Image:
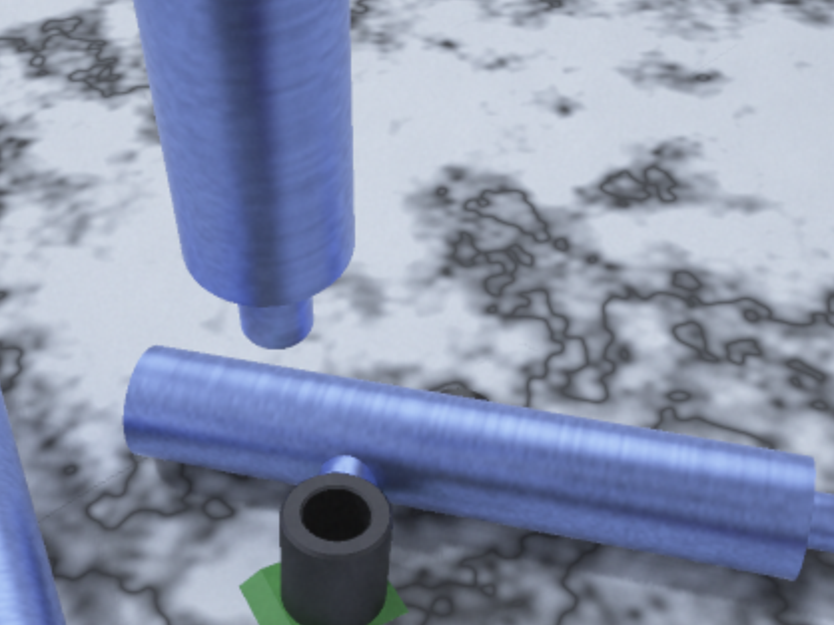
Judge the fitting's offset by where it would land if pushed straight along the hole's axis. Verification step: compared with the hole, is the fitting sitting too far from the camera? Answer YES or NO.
NO

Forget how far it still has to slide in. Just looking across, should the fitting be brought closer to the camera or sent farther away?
farther away

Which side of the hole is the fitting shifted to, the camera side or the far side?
The camera side, 3.3 mm.

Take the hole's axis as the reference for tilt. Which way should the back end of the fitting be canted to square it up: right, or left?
It should be canted right.

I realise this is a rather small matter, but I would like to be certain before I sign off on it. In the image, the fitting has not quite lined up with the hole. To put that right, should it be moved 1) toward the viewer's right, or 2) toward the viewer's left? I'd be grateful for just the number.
1

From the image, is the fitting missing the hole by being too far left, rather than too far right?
Yes

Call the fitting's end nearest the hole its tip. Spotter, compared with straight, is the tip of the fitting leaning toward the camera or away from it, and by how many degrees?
Away from the camera, 11°
